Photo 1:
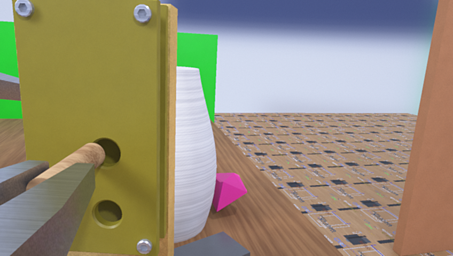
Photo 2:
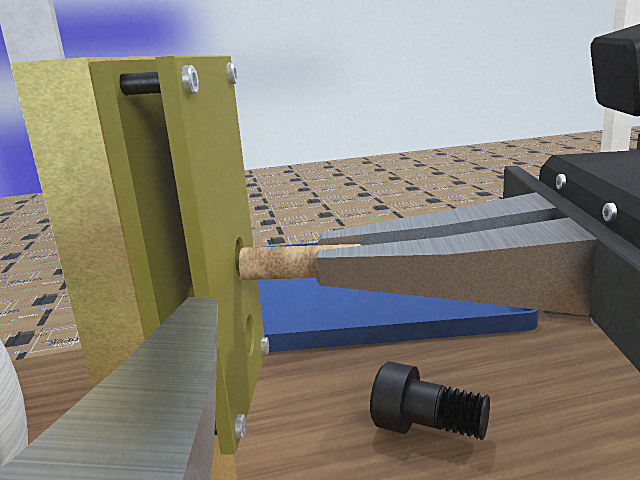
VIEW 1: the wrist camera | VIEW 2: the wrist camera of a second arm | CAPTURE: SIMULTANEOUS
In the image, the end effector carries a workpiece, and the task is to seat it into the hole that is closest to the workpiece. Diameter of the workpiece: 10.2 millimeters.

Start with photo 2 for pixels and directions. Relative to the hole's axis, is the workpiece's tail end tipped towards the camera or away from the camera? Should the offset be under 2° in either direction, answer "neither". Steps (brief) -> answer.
If it were straight, the workpiece would be seen about 77° from end-on
It's seen about 77° from end-on
Its tail end leans 77 - 77 = 0°
Answer: neither

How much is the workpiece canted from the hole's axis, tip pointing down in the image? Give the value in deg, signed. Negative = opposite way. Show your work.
Tip at [242, 263]
20 mm back along its center line: [305, 262]
If it were straight, that would be at [305, 261]
The difference has a component of 1.0 px down in the image
At about 3.21 px/mm, that's 1.0 / 3.21 = 0.3 mm
Its tail end leans asin(0.3 / 20) = 1° that way, so its tip points up in the image
Answer: -1

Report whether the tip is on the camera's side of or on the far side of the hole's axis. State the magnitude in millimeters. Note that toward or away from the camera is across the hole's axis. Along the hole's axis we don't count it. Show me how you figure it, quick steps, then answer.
Photo 2: tip at [242, 263], hole at [240, 258]
Photo 1: tip at [93, 154], hole at [105, 153]
Let g be the gap along the axis, d the offset away from photo 2's camera, and s the offset downward in photo 2
s ≈ 1.8 mm
In photo 2 it looks 0.7 mm out along the axis: 0.97 g + 0.23 d = 0.7
In photo 1 it looks -2.9 mm across the axis (down is positive): 0.88 d + 0.47 s = -2.9
Solving: g = 1.7 mm, d = -4.3 mm
Answer: Camera's side, 4.3 mm

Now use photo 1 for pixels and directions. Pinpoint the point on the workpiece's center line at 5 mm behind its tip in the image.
[87, 158]

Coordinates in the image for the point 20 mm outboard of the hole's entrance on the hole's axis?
[84, 170]

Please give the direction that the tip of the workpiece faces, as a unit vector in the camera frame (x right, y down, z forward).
[0.03, -0.24, 0.97]

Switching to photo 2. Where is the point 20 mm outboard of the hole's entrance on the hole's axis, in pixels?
[301, 255]

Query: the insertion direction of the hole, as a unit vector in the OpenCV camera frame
[-1.00, 0.05, 0.07]

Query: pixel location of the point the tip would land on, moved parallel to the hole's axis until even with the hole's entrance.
[237, 264]

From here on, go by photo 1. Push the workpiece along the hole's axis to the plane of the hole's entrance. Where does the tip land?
[94, 153]
